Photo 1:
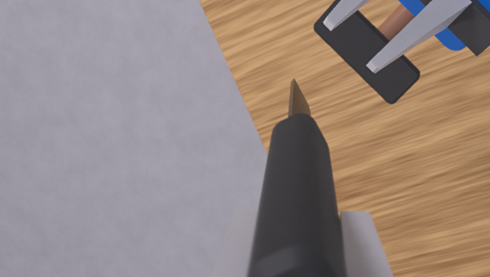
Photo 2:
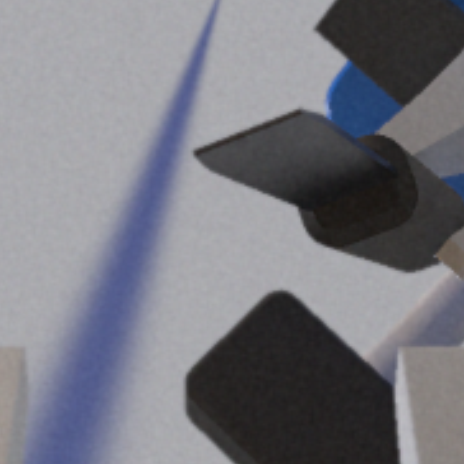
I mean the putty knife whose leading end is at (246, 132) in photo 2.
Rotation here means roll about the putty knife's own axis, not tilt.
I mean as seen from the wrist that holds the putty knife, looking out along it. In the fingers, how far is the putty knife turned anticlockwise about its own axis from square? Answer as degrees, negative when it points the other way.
28
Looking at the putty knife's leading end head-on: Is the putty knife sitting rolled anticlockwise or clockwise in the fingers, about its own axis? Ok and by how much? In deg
Clockwise, 28 degrees
